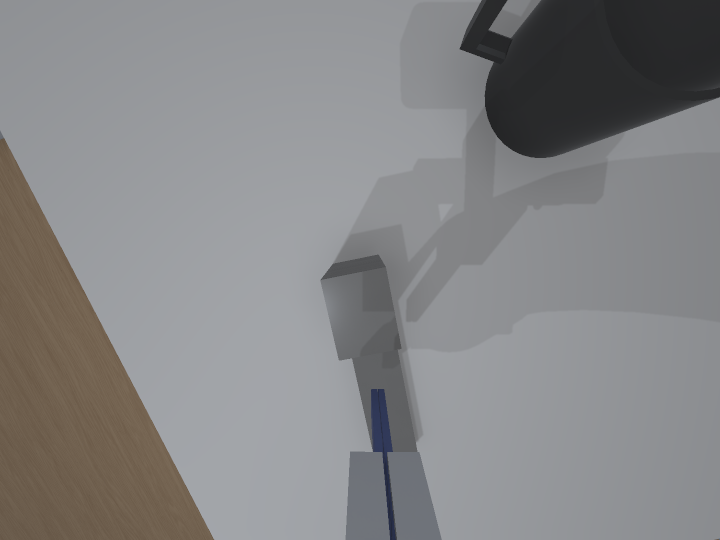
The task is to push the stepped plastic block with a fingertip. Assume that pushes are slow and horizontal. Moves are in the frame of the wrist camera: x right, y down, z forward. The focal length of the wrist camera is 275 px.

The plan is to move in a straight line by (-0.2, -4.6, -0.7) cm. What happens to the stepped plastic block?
It slides along with almost no turn.

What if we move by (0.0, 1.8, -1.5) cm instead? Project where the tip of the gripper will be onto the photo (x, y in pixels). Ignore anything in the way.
(379, 443)

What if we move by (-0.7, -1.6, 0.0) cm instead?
(367, 375)

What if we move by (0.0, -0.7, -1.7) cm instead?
(379, 402)

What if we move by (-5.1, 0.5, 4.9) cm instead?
(310, 378)

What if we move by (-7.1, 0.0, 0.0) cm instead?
(266, 400)

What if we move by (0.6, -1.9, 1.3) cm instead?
(385, 364)

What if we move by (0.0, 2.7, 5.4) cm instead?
(373, 401)
